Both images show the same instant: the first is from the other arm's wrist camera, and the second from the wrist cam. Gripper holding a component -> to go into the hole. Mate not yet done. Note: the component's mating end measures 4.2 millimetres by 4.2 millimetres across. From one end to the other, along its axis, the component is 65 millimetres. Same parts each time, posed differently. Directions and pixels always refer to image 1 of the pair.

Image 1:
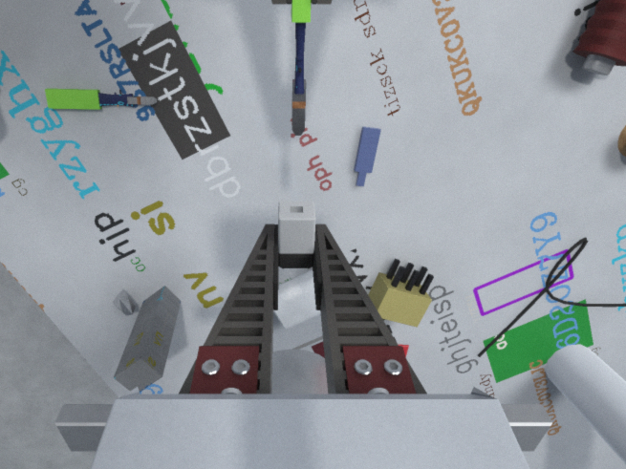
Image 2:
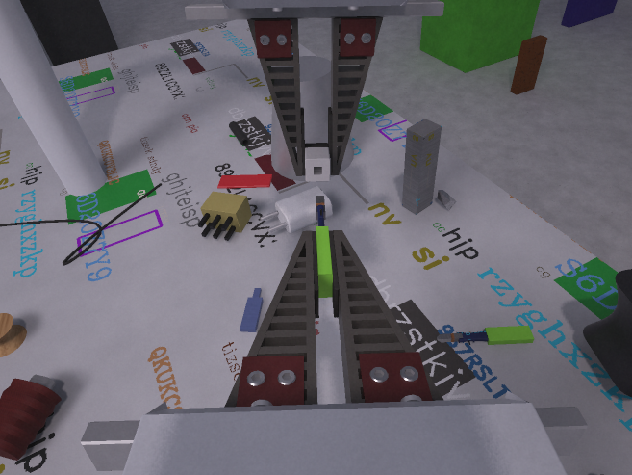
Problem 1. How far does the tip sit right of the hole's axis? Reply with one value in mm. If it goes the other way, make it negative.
0.0

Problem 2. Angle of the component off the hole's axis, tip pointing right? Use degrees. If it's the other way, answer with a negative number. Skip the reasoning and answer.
0

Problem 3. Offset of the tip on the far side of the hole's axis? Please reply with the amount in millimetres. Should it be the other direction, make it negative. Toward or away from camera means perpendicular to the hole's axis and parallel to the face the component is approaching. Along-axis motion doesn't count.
0.0

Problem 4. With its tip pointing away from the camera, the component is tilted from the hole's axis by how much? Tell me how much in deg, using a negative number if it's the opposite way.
0
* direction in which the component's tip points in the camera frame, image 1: [0.00, 0.82, 0.57]

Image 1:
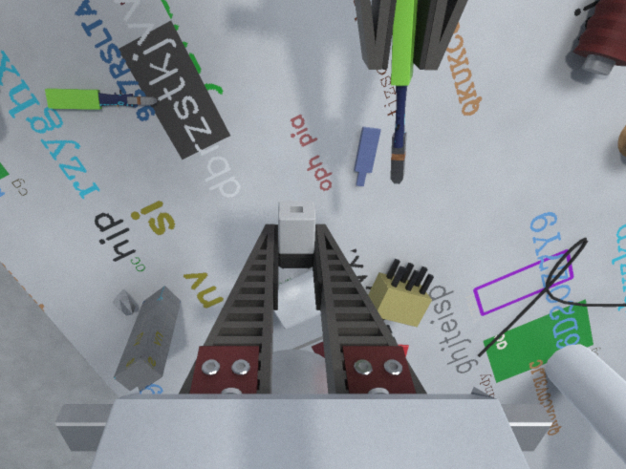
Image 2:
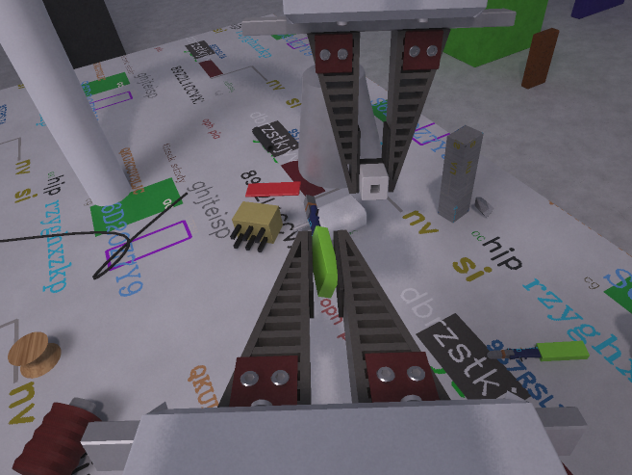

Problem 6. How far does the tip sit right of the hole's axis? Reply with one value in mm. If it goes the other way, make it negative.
34.9

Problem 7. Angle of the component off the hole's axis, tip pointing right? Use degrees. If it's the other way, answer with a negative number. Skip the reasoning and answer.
6
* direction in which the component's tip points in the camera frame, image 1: [0.11, 0.82, 0.56]

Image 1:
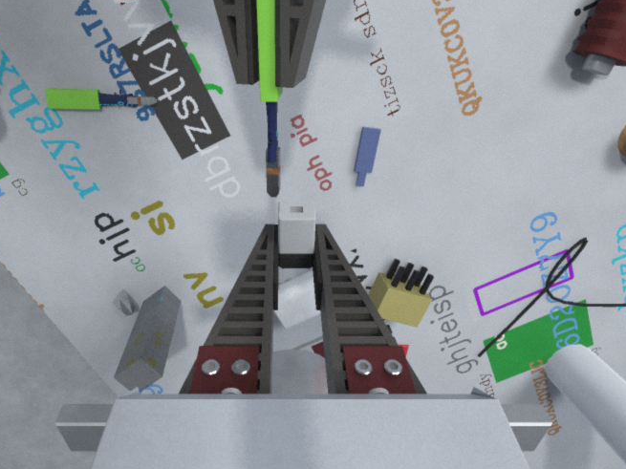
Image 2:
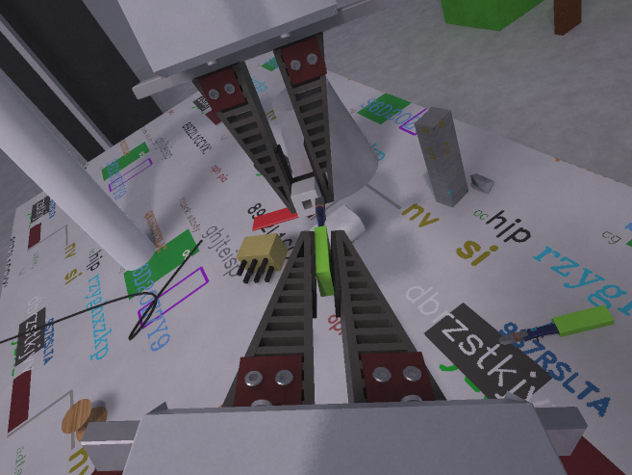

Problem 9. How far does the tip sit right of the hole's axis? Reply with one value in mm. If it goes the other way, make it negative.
-8.2

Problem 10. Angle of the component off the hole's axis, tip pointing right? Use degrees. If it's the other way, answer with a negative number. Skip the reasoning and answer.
0

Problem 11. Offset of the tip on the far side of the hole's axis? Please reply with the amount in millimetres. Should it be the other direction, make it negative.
-5.3

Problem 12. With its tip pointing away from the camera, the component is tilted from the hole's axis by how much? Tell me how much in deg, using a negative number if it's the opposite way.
0
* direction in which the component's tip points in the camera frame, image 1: [0.01, 0.82, 0.57]

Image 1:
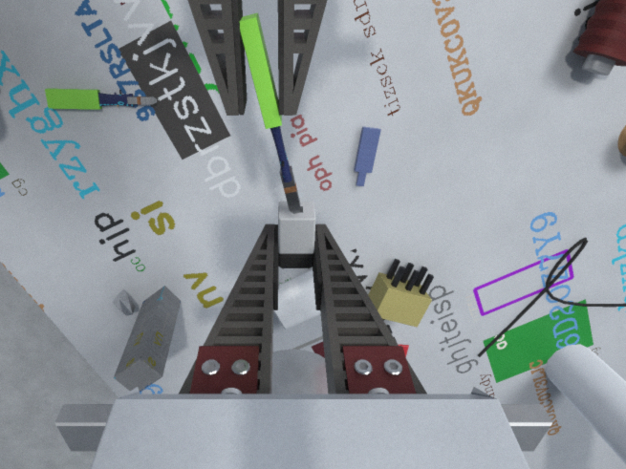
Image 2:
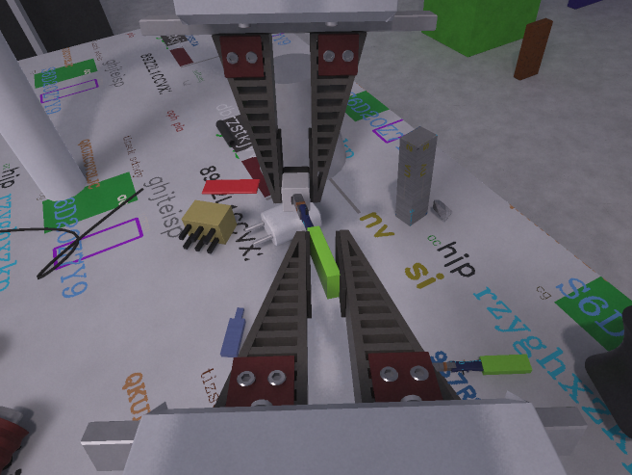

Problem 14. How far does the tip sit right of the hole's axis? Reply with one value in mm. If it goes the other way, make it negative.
-0.1

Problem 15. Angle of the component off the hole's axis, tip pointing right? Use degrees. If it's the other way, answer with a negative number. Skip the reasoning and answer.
13

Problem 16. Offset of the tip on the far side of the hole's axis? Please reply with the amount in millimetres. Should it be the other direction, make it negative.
-3.4

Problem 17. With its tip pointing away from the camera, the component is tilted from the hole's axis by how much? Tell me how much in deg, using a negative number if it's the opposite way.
0
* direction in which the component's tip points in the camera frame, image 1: [0.23, 0.81, 0.55]

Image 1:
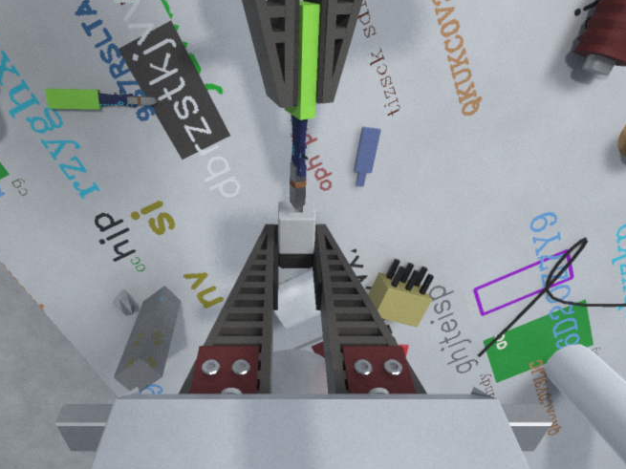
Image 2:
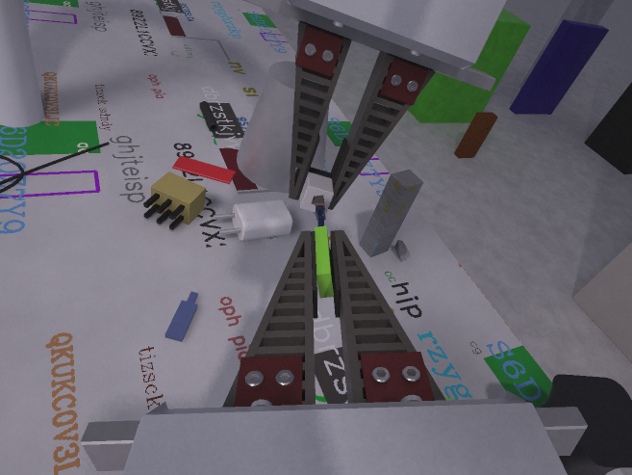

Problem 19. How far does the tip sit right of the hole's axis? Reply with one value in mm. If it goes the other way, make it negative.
0.3

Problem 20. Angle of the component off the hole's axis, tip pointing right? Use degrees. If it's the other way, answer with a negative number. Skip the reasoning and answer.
0

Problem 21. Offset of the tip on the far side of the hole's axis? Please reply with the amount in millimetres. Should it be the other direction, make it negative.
-4.1

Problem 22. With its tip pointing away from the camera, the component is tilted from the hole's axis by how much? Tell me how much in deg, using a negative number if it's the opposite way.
0
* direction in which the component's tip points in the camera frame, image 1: [0.00, 0.82, 0.57]
